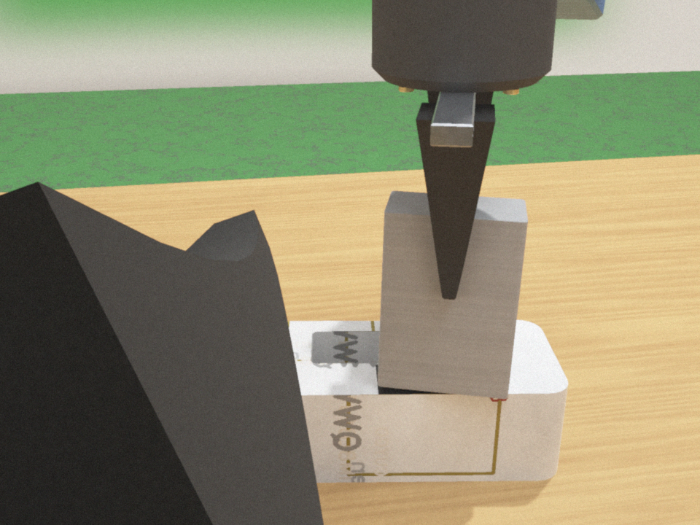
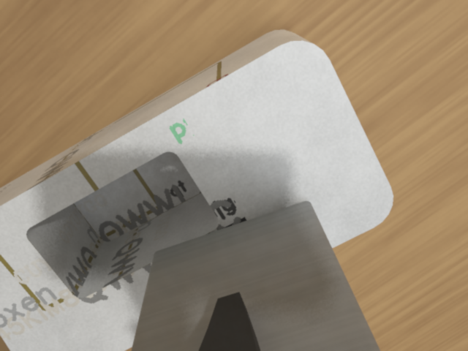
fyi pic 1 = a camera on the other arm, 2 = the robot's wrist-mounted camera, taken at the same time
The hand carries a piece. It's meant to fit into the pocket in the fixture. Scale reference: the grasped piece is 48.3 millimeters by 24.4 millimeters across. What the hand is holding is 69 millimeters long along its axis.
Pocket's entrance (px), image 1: (373, 346)
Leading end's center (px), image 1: (443, 376)
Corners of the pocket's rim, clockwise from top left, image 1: (312, 331), (431, 330), (439, 362), (310, 363)
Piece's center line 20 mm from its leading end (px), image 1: (446, 329)
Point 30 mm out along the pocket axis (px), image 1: (374, 280)
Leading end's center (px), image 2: (243, 260)
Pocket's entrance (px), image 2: (122, 228)
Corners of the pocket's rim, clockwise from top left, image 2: (21, 232), (172, 147), (222, 225), (78, 301)
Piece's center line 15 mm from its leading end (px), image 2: (246, 289)
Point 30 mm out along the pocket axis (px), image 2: (98, 287)
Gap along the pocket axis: 1 mm
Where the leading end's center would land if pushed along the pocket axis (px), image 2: (243, 258)
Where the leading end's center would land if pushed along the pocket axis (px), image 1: (443, 379)
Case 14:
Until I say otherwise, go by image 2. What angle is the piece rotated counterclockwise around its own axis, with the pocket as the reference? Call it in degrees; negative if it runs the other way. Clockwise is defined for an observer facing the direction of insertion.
-10.0
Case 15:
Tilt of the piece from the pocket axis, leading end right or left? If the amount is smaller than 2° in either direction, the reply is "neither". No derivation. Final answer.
neither
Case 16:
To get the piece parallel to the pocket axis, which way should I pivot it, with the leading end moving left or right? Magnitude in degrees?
0.8° right
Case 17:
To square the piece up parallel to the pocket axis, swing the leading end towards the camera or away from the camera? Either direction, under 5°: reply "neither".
neither
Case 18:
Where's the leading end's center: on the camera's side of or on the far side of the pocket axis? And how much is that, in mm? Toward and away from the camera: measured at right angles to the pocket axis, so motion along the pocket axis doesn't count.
4 mm to the far side
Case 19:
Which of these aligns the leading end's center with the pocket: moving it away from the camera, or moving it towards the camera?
Towards
